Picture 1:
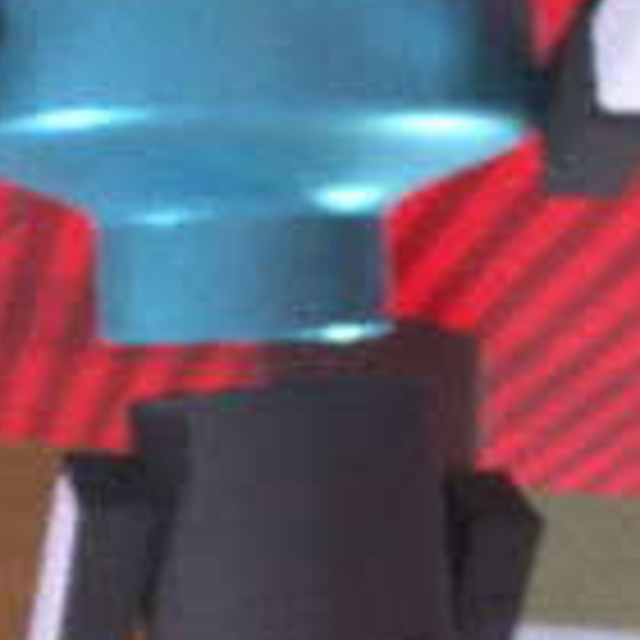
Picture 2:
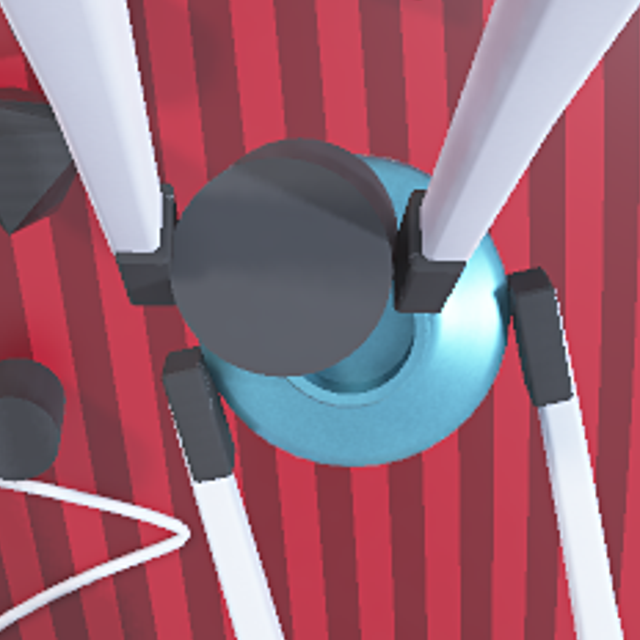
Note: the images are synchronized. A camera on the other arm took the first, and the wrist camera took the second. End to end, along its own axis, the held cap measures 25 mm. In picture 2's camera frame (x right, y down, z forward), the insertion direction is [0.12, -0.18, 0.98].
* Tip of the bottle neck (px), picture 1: (245, 335)
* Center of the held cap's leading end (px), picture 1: (277, 388)
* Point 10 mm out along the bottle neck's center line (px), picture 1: (249, 459)
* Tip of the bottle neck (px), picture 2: (348, 328)
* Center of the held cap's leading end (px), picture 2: (300, 234)
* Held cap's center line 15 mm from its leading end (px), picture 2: (288, 254)
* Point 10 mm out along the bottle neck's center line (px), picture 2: (345, 339)
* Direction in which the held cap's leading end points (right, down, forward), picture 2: [0.15, -0.28, 0.95]
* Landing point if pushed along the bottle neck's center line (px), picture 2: (303, 231)
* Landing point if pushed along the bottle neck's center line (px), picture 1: (275, 330)
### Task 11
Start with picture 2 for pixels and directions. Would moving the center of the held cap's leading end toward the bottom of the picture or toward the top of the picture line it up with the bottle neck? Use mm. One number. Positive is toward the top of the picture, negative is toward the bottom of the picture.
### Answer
-13.9
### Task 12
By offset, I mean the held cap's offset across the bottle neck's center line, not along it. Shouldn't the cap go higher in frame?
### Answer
No
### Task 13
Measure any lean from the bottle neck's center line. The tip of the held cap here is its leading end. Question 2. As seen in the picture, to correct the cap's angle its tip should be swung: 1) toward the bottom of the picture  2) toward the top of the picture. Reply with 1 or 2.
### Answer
1
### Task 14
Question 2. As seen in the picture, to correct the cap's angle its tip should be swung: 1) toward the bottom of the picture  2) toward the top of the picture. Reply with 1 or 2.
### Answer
1
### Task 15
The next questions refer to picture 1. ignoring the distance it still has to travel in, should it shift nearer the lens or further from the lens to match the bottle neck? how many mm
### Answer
nearer the lens, 15.2 mm
